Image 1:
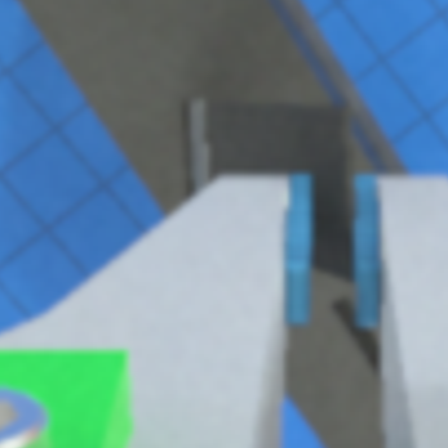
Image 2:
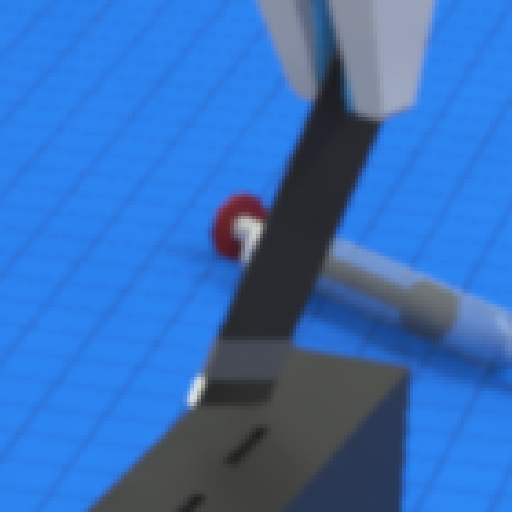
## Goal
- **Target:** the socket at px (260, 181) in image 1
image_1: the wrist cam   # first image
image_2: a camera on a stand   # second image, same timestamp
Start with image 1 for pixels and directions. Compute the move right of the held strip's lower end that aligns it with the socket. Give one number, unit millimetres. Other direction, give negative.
7.6
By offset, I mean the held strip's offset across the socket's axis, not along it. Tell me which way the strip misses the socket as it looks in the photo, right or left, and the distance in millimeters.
Left, 7.6 millimeters
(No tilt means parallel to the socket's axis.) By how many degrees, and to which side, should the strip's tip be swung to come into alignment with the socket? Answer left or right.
14 degrees, right
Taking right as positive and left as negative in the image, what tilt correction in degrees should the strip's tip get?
14°
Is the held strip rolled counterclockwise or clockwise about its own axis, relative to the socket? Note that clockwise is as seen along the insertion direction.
clockwise
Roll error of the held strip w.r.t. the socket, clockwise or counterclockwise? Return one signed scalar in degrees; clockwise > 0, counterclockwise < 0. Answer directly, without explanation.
31
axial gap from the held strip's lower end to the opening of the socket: 2.5 mm
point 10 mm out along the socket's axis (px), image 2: [248, 374]
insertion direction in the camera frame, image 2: [-0.04, 0.90, 0.44]
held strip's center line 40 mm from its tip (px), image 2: [337, 139]
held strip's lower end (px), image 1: [190, 161]
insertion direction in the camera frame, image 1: [-0.10, -0.27, 0.96]
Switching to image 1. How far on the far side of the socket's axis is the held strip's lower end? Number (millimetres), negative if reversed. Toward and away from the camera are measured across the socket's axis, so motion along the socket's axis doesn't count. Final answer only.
-3.9
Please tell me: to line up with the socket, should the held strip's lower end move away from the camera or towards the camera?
away
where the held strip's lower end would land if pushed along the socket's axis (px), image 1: [189, 155]
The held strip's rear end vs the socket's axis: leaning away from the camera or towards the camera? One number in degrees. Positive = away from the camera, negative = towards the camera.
-12
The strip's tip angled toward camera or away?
away
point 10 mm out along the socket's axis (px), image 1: [265, 209]
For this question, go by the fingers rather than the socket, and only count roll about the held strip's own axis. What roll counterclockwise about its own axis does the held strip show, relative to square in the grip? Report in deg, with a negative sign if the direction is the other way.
3
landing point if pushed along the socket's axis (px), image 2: [227, 420]
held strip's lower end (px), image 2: [228, 402]
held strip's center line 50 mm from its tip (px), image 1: [333, 191]
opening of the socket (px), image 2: [245, 444]
